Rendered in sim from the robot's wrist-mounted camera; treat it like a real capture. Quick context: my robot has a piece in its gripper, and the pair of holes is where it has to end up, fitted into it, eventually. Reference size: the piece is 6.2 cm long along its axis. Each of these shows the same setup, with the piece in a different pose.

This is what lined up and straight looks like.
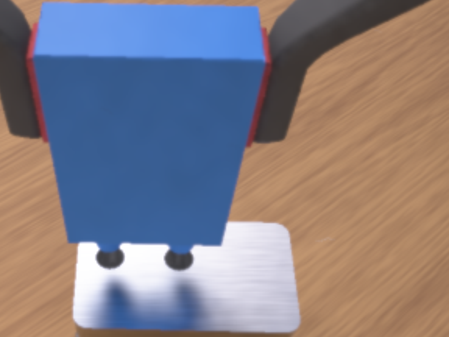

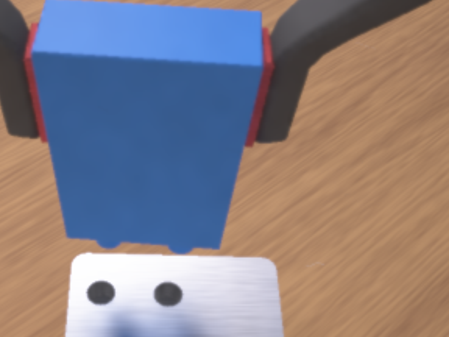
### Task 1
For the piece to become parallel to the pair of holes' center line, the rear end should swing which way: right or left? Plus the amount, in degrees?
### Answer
0 deg
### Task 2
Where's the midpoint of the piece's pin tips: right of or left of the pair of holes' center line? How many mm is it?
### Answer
3 mm right
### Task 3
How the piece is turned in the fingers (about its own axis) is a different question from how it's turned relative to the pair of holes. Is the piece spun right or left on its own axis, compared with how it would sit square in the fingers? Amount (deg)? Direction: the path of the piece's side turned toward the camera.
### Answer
4 deg left
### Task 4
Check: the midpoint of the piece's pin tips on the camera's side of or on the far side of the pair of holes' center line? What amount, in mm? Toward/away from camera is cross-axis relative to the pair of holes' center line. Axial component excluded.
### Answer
9 mm to the far side
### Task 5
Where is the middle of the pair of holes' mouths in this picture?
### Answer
(134, 293)
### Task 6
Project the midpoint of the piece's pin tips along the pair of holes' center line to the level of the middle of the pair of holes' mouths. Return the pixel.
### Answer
(144, 270)

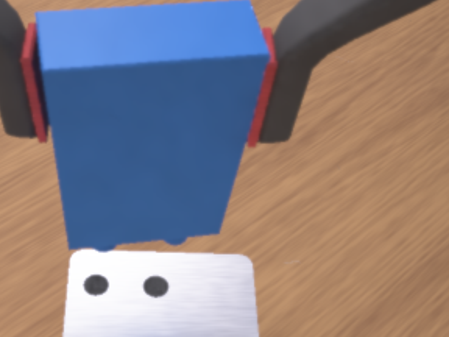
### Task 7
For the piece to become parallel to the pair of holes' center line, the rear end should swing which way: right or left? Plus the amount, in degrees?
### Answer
1 deg left
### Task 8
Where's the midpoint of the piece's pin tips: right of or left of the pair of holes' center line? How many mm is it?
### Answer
4 mm right
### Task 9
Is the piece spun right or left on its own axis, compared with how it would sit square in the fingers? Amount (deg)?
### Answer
10 deg right
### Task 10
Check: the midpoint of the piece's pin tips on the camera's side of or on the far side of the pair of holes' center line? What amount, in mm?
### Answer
4 mm to the camera's side
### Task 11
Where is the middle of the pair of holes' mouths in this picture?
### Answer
(125, 285)
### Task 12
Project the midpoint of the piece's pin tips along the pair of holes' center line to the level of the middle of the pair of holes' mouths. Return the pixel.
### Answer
(138, 294)

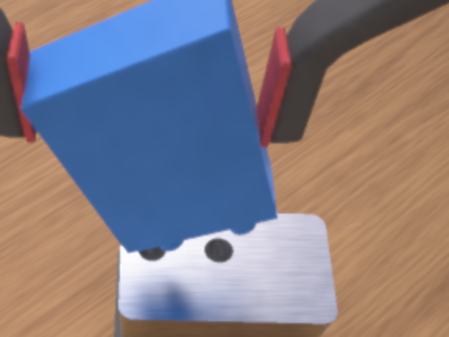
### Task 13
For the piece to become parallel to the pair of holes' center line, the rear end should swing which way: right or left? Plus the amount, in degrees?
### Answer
22 deg right
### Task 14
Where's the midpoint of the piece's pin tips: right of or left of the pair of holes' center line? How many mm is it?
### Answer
6 mm right
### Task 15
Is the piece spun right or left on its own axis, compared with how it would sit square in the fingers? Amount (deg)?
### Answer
1 deg right
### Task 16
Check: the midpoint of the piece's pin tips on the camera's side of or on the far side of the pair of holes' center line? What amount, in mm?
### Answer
2 mm to the camera's side
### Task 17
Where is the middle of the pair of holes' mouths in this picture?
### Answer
(185, 249)
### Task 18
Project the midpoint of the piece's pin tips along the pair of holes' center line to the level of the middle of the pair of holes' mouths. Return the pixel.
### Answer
(201, 258)

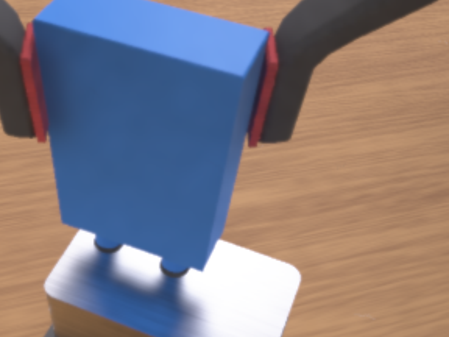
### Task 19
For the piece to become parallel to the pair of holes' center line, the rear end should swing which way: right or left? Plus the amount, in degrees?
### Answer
1 deg right
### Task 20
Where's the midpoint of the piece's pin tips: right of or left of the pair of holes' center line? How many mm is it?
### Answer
0 mm
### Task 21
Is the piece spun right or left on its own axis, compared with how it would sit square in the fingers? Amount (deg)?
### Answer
22 deg left
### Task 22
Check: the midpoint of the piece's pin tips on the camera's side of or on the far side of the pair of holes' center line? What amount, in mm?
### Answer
0 mm
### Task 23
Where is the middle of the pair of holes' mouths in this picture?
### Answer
(141, 253)
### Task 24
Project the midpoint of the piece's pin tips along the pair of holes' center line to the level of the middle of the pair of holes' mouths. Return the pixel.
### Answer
(141, 253)

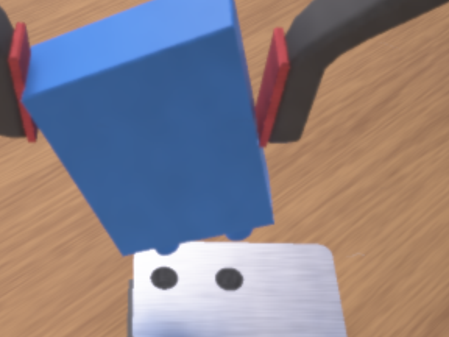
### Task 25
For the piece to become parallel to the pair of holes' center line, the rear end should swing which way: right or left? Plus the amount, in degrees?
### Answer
21 deg right
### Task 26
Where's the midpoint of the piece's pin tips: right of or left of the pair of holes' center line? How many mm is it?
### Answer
0 mm
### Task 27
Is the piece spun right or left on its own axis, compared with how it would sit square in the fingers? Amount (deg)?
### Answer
0 deg
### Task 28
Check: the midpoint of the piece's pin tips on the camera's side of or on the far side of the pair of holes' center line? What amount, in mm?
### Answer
0 mm
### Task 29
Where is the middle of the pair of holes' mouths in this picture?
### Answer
(196, 278)
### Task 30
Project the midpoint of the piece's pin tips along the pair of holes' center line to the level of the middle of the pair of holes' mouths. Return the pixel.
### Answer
(195, 277)

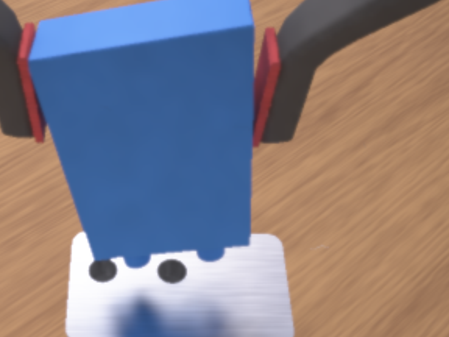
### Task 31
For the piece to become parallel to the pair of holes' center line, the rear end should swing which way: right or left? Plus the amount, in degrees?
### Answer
10 deg right
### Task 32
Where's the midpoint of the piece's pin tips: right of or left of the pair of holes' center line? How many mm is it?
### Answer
11 mm right
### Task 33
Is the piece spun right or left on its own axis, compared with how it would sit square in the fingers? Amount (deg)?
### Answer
1 deg left
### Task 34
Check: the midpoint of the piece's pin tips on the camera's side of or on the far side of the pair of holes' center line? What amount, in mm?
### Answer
1 mm to the camera's side
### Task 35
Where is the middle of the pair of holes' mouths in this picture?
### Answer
(137, 270)
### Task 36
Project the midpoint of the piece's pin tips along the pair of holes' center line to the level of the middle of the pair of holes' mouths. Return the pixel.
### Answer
(171, 275)

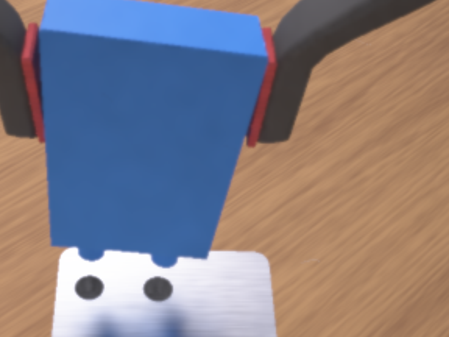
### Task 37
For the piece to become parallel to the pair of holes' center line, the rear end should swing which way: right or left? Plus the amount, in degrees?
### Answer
6 deg left
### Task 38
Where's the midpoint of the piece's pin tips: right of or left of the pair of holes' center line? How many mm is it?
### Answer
2 mm right
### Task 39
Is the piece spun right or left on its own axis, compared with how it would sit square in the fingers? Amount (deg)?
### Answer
0 deg
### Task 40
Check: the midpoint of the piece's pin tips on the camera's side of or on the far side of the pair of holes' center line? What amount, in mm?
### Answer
3 mm to the far side
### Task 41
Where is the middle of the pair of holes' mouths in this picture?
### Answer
(123, 288)
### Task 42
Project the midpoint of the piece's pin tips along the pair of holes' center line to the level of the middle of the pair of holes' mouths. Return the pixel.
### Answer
(128, 279)
